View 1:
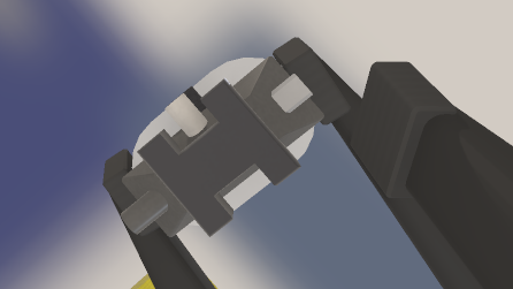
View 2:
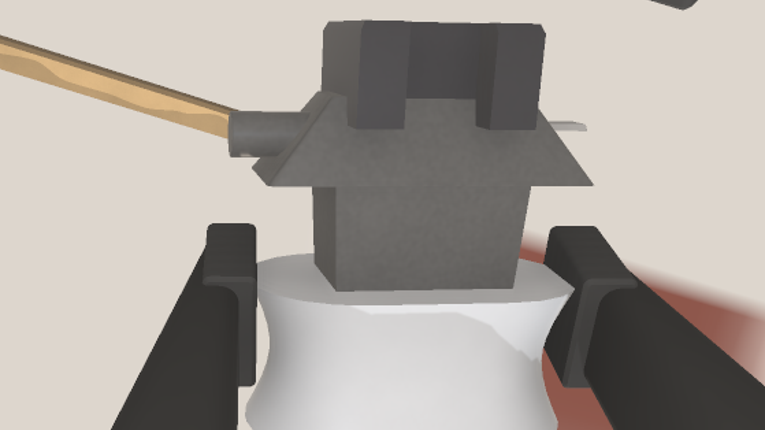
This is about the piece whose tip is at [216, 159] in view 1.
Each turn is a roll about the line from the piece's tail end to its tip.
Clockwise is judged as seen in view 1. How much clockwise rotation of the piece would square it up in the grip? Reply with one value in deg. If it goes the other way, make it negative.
7
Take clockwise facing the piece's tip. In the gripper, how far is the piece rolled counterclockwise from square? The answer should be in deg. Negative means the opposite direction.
7
